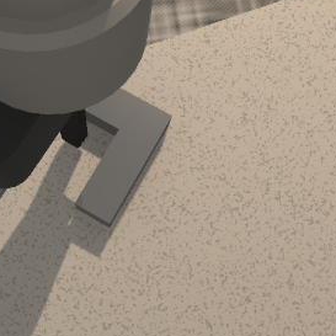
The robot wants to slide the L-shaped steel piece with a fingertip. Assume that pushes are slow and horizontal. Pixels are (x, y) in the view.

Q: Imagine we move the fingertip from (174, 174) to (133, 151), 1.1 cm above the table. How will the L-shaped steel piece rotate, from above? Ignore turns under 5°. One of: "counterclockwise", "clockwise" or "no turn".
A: no turn

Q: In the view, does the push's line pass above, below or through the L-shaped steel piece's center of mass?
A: Through it

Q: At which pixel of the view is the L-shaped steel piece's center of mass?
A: (118, 146)

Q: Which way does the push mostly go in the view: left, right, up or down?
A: left
